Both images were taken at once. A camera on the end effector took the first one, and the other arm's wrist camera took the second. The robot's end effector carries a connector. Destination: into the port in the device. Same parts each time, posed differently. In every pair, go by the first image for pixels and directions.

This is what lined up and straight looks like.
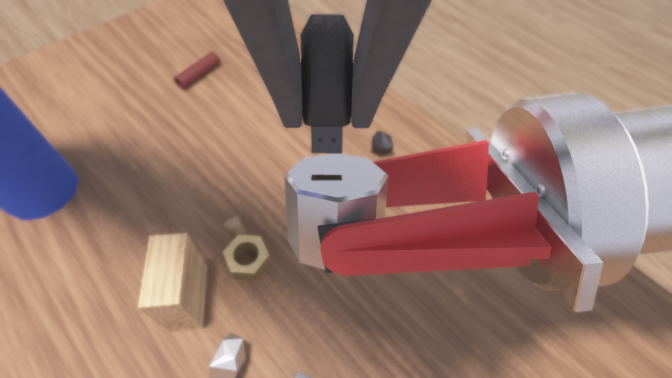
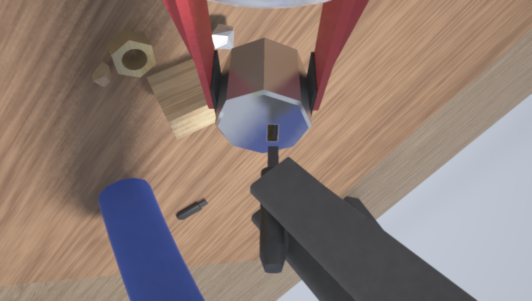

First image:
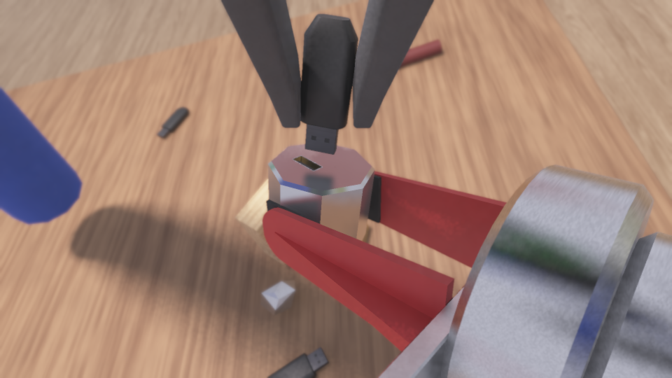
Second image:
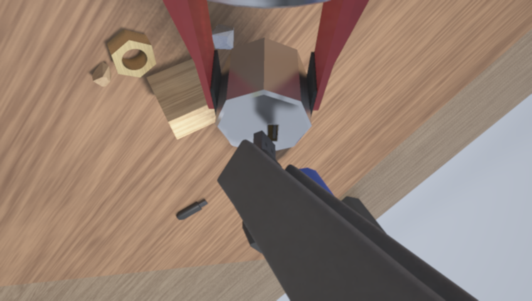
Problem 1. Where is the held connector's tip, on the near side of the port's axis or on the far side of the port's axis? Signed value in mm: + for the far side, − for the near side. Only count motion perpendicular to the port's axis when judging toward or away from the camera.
0
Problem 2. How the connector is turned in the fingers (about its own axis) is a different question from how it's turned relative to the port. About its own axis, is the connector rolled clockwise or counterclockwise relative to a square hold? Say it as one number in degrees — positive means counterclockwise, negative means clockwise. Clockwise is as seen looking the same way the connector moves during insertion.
-14
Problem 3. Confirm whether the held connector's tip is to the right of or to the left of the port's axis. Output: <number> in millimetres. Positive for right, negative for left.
5
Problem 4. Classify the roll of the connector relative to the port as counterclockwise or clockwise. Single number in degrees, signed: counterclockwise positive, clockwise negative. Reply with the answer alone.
31
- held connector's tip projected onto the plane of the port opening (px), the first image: (319, 163)

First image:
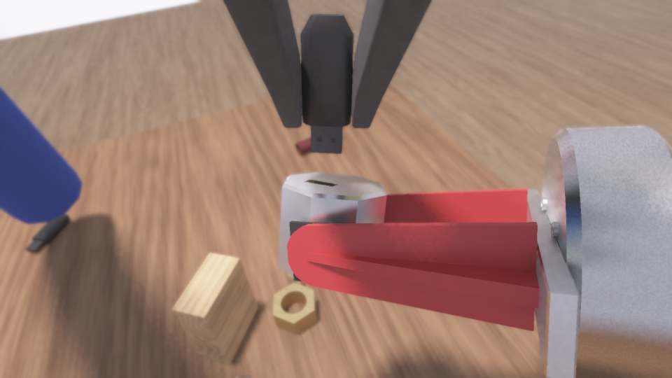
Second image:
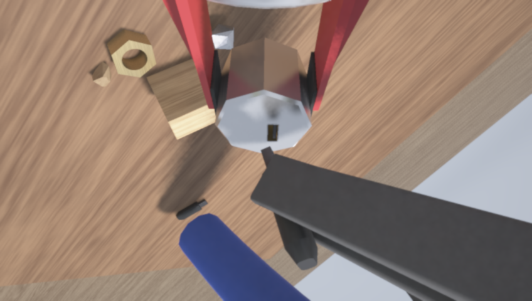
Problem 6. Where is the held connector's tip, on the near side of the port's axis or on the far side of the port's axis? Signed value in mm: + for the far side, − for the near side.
1
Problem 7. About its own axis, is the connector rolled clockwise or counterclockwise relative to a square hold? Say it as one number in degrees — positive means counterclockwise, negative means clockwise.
-5
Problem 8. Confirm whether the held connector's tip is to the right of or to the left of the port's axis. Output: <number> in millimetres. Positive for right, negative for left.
1
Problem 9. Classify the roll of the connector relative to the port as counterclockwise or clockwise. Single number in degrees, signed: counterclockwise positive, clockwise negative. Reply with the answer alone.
19
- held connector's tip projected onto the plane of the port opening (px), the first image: (324, 182)

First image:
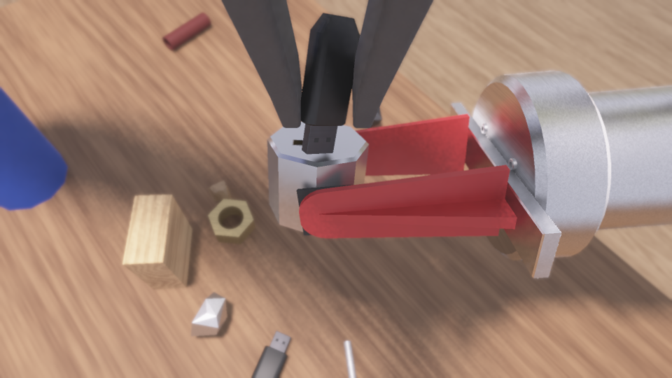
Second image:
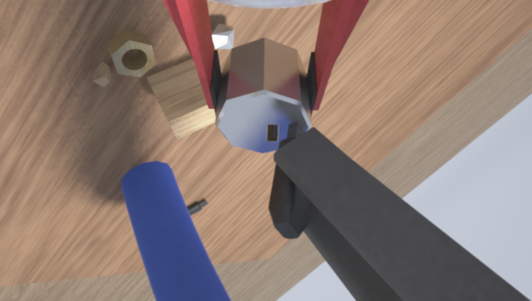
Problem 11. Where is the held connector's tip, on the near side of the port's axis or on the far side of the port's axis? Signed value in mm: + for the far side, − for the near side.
-12
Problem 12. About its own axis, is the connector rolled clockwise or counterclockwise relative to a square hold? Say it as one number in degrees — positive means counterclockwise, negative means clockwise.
30
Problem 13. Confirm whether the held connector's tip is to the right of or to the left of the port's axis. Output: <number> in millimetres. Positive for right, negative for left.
4
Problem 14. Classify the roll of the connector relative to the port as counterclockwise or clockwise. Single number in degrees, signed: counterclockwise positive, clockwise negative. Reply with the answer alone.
30
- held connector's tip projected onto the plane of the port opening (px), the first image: (317, 156)

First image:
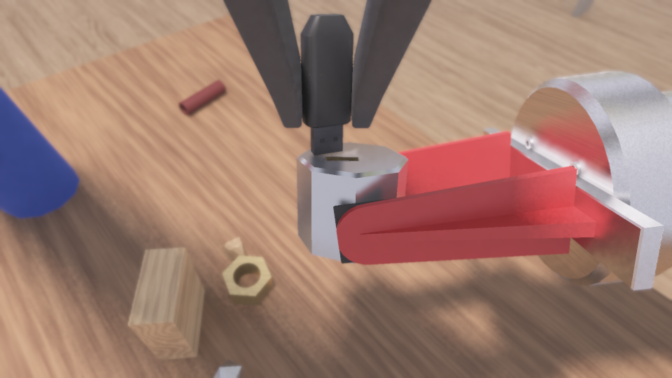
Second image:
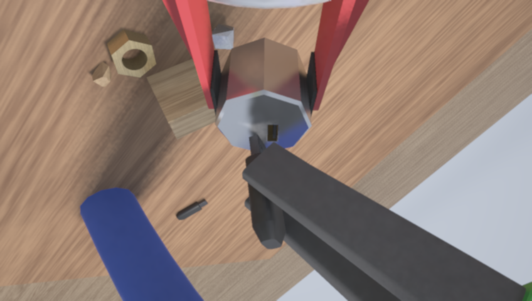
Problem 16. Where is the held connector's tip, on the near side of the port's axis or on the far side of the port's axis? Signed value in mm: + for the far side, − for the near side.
7
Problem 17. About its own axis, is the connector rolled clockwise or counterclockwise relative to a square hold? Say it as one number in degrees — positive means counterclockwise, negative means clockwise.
21
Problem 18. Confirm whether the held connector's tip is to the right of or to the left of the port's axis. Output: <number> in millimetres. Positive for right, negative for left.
-6
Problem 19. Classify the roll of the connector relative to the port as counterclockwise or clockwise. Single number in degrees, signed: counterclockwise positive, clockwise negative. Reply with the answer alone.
21
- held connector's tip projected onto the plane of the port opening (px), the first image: (326, 153)

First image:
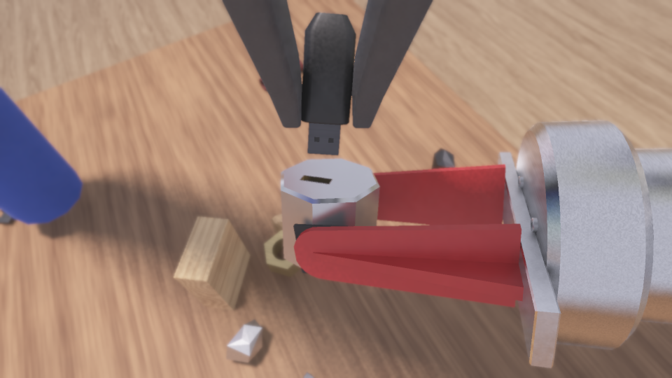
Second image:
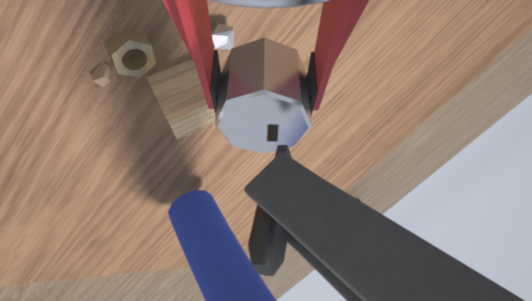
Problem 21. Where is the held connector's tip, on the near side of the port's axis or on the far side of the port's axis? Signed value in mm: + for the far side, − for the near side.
-6
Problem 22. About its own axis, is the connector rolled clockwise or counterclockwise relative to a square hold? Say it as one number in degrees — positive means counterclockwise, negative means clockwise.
0
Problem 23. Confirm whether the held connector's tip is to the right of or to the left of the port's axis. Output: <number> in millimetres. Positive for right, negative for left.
3
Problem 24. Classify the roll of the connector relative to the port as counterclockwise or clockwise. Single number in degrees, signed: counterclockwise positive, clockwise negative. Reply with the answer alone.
17
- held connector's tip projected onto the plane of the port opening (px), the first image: (322, 186)
